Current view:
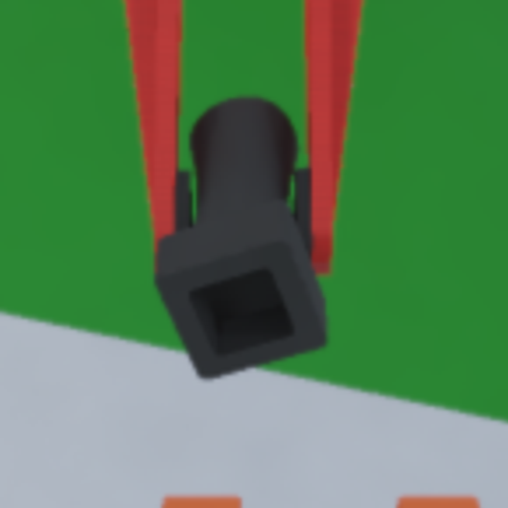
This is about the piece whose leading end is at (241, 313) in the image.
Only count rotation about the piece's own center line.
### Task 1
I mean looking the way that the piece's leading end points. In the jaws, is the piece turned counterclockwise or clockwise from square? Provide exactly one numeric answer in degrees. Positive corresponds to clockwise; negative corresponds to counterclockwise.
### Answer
+20

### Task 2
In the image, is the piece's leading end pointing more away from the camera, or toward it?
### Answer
Toward
